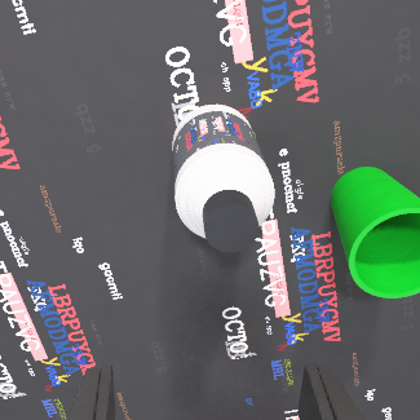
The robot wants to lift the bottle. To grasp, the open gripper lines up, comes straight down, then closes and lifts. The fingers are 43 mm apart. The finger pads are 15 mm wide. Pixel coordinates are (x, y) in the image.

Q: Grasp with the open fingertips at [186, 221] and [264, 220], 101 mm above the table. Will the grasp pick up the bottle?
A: Yes
